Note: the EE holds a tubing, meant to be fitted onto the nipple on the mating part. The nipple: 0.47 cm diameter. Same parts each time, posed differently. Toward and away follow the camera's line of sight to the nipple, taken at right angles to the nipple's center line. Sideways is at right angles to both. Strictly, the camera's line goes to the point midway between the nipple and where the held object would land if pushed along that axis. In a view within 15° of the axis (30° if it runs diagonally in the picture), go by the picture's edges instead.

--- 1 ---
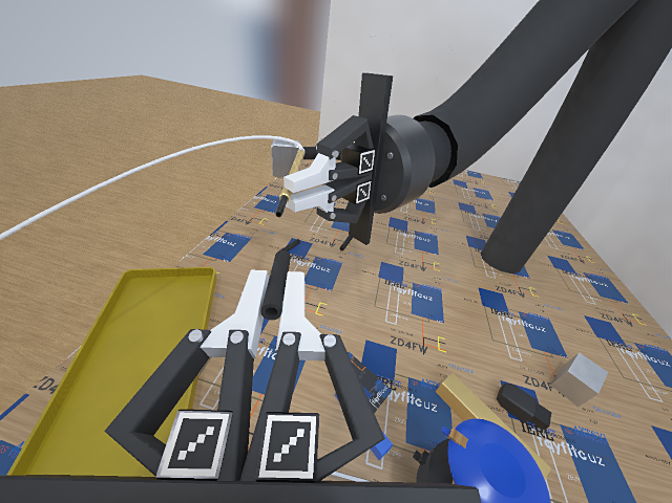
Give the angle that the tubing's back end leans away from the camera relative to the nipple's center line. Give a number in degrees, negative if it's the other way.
-8

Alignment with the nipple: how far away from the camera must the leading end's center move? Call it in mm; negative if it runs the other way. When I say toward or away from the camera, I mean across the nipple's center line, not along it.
-12.1

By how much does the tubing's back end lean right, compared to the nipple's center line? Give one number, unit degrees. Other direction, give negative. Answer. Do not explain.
1

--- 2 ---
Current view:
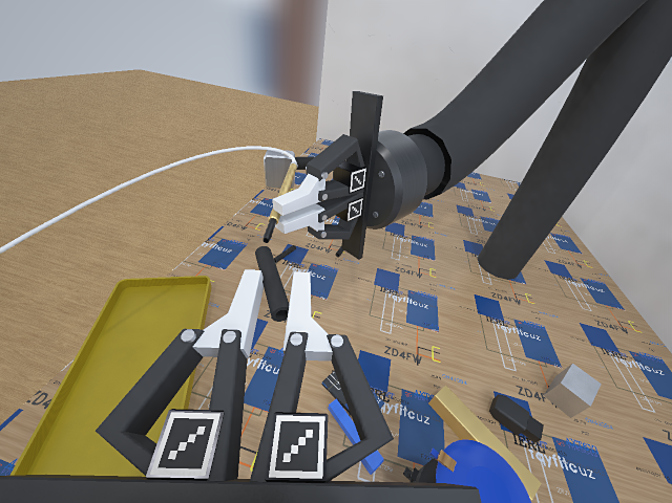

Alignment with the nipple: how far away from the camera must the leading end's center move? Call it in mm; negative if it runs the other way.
1.2

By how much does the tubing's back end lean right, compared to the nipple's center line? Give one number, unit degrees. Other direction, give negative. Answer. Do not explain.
20

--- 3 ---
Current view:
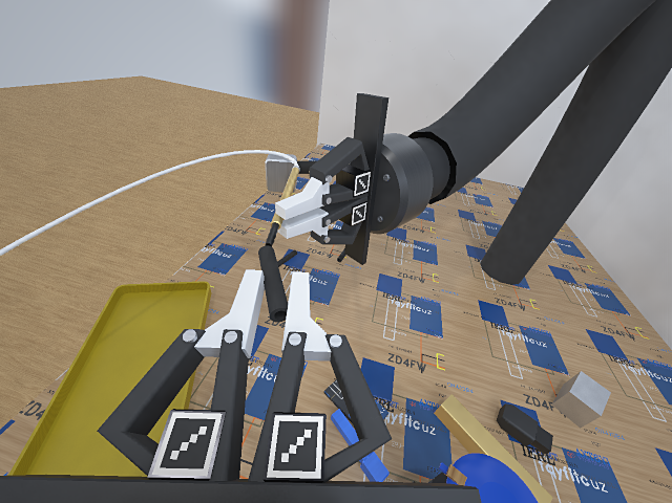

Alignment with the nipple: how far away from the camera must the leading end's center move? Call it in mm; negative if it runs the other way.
-0.1

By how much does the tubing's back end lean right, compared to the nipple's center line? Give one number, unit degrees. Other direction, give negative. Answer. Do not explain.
18

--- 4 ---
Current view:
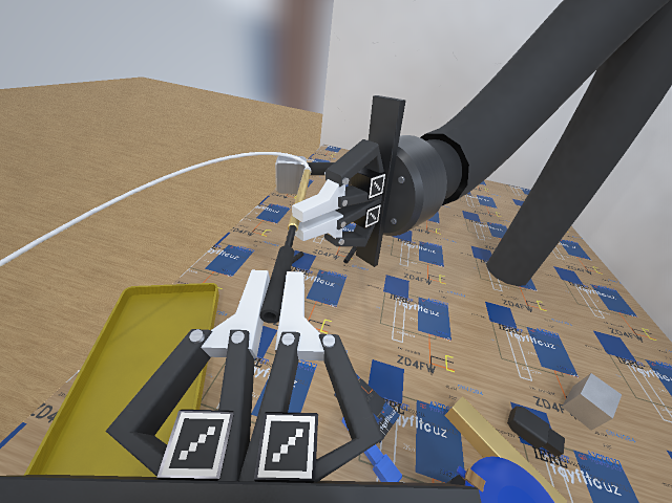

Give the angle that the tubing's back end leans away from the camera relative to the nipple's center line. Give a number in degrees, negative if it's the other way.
0

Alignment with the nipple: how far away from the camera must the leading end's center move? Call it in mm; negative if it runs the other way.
0.0

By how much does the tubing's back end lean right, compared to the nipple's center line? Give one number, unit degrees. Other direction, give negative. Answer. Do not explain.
0

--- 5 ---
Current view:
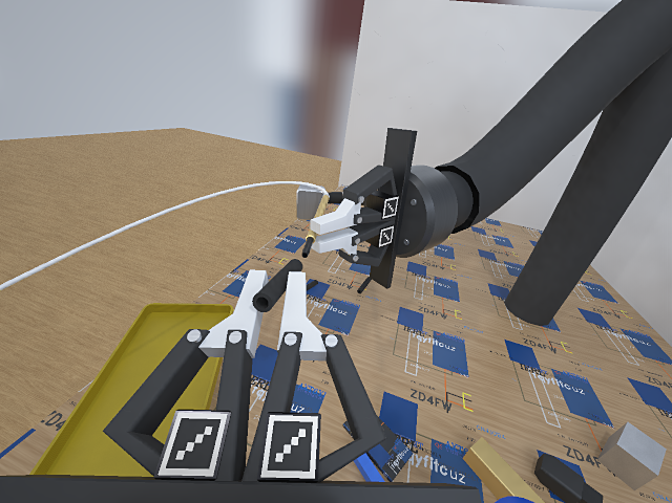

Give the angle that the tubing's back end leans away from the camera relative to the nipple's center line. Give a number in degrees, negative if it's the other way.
-8

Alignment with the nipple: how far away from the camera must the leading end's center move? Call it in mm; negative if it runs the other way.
-1.6

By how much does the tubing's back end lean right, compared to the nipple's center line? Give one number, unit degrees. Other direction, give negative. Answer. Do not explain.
-8

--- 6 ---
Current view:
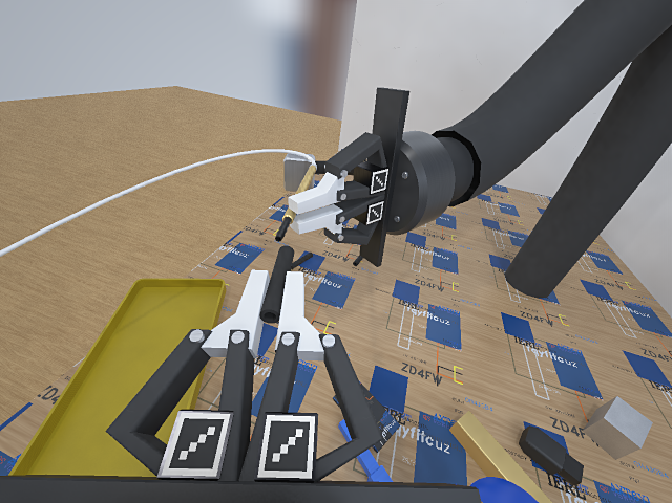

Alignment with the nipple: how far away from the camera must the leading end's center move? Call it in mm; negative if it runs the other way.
-4.0

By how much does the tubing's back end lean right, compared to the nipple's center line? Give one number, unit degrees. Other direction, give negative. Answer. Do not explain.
5

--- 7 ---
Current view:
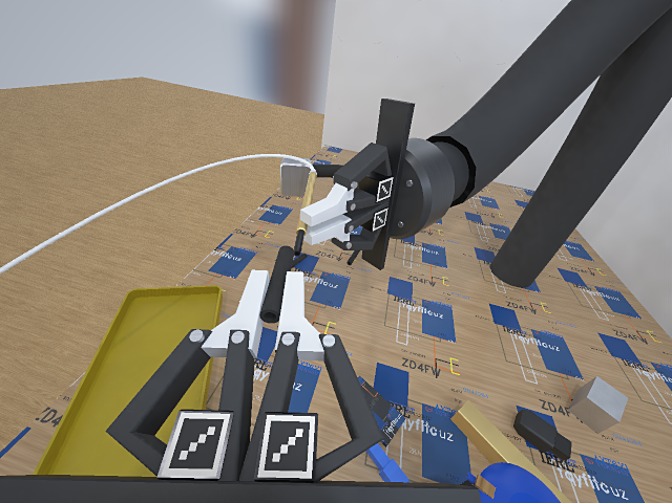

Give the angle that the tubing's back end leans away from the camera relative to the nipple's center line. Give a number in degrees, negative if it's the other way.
0

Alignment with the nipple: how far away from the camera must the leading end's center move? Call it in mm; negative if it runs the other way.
0.0

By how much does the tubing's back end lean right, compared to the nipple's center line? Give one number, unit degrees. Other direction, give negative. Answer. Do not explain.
0

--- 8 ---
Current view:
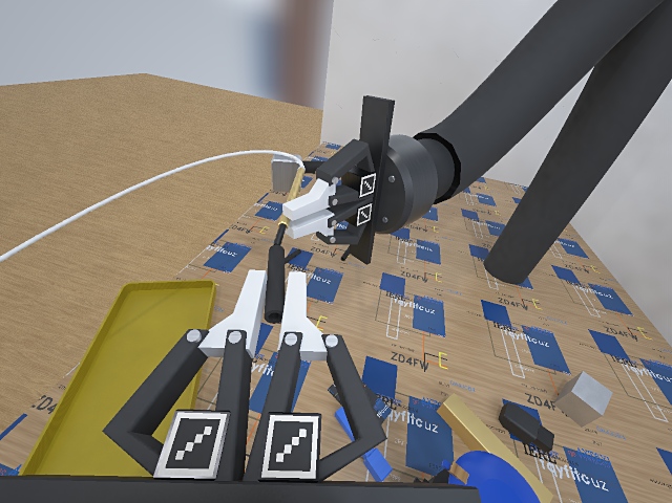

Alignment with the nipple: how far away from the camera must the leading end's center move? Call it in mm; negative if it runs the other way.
2.6

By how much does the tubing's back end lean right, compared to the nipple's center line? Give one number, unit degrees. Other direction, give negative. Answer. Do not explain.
9
